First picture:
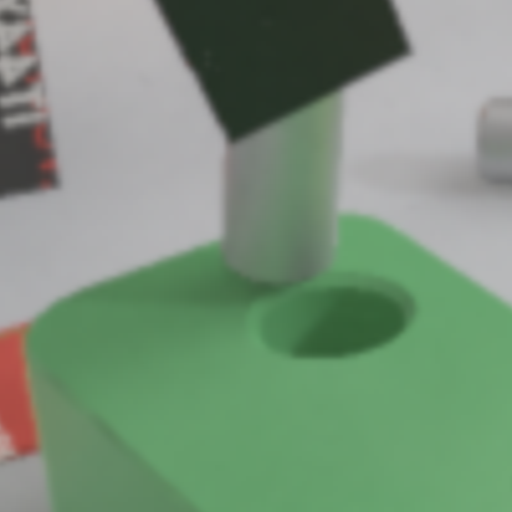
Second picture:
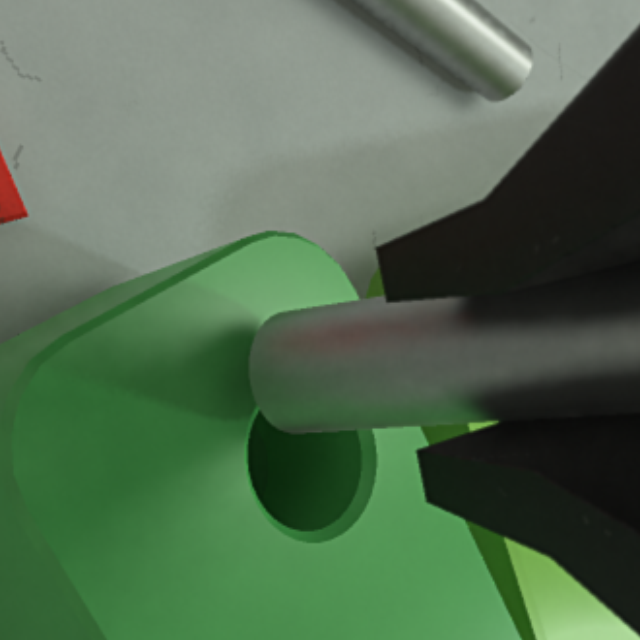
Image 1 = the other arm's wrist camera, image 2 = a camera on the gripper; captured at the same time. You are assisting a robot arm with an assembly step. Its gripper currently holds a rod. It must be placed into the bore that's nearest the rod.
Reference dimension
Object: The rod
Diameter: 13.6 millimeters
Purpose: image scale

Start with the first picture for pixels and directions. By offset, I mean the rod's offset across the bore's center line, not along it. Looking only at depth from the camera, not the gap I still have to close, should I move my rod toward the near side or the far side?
Toward the near side.
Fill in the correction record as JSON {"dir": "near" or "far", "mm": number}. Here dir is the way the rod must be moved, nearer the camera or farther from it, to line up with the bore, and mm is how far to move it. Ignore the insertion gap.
{"dir": "near", "mm": 9}
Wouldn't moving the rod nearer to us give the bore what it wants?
Yes
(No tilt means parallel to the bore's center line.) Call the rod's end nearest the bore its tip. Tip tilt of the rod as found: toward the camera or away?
As found, the tip is tilted 3° away from the camera.
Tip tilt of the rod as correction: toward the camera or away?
As correction, the tip should be tilted 3° toward the camera.
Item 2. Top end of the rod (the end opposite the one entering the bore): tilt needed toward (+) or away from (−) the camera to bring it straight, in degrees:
-3°
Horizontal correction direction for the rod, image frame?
right
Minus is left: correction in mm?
5 mm
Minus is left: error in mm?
-5 mm
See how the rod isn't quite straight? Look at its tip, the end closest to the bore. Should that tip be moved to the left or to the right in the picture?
Right
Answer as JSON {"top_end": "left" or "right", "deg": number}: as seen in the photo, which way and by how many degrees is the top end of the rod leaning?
{"top_end": "right", "deg": 8}
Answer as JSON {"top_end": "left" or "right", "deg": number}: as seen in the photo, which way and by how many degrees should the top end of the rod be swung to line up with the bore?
{"top_end": "left", "deg": 8}
